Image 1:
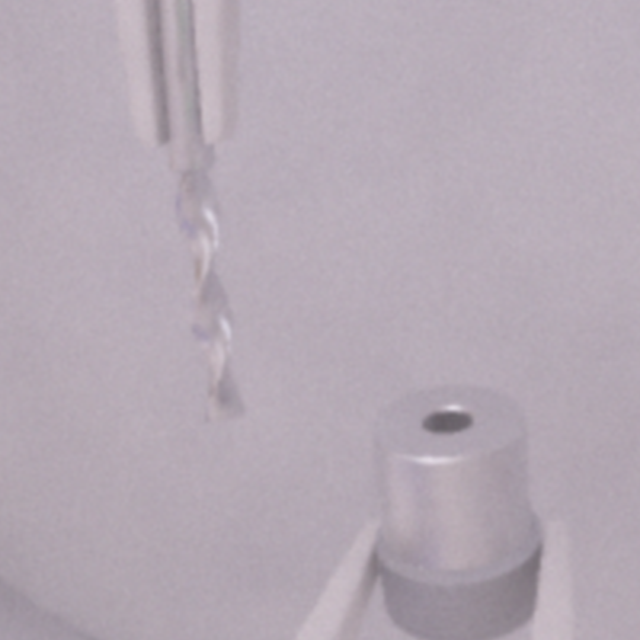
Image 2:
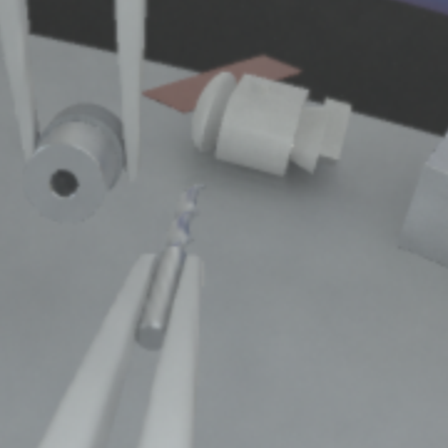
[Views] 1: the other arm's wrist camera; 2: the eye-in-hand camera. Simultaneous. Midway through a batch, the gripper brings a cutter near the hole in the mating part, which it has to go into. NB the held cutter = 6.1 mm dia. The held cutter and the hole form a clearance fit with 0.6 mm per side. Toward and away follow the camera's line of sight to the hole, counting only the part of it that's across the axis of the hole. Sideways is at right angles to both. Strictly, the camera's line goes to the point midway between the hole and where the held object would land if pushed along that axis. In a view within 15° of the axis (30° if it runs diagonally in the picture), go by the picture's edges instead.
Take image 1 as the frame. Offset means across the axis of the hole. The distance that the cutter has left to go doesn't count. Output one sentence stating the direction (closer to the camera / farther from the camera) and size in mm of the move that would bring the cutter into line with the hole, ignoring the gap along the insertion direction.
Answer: Move it 11 mm closer to the camera.

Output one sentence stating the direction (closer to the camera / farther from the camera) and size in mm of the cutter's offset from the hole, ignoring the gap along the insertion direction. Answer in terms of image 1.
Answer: The cutter is 11 mm farther from the camera.

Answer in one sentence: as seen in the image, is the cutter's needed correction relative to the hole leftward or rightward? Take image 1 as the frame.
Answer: Its needed correction is rightward.

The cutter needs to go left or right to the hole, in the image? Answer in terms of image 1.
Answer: Right

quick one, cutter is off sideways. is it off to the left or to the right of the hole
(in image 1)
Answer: to the left

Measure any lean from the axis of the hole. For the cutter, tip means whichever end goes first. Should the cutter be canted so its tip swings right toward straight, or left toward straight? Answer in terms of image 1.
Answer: Right

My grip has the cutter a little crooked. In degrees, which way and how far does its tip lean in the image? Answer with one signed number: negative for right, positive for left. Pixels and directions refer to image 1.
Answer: 2.3°

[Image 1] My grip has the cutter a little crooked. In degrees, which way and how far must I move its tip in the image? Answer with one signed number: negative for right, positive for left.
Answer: -2.3°
